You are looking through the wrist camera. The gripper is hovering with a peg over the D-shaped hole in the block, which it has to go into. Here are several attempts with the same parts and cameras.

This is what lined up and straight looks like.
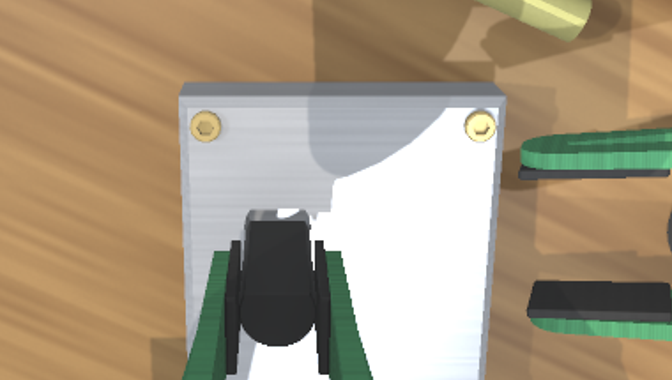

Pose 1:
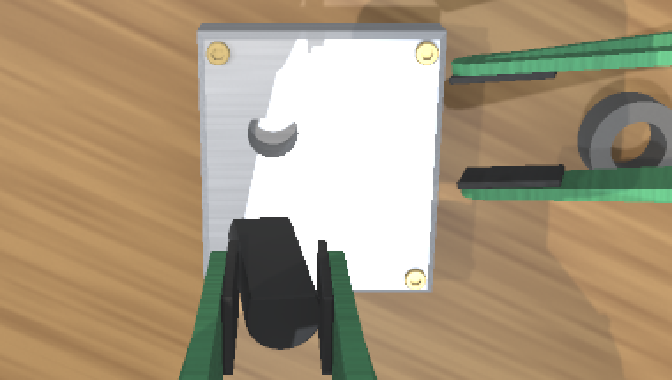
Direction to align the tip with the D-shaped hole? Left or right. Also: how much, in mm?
Right, 2.0 mm

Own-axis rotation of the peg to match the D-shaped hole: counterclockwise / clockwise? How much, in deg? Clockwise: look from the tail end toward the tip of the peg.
0 degrees

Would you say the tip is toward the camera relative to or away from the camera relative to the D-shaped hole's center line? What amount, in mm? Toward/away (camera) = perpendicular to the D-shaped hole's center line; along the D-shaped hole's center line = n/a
Away, 1.4 mm

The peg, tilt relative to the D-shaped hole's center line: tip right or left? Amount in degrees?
Left, 8 degrees

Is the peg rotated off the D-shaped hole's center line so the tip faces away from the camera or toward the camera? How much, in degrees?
Toward, 3 degrees

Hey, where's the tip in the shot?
[261, 234]

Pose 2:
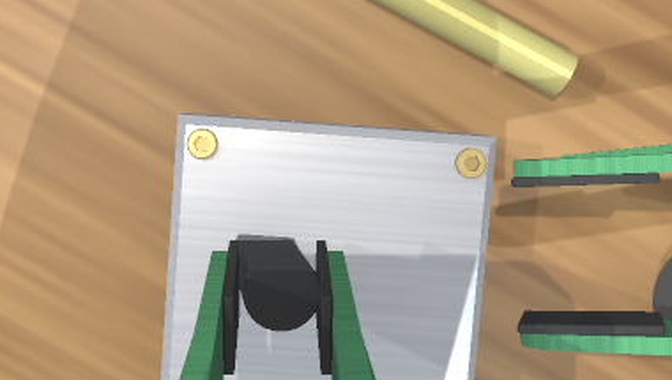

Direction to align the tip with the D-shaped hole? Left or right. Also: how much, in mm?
0.0 mm

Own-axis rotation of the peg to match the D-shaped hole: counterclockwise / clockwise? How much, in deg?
Clockwise, 4 degrees

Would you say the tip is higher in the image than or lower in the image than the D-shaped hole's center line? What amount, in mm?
Lower, 0.2 mm

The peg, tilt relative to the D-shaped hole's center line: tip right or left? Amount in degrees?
Left, 5 degrees

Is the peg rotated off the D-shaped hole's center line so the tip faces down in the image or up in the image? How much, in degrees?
0 degrees

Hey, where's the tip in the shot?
[265, 258]
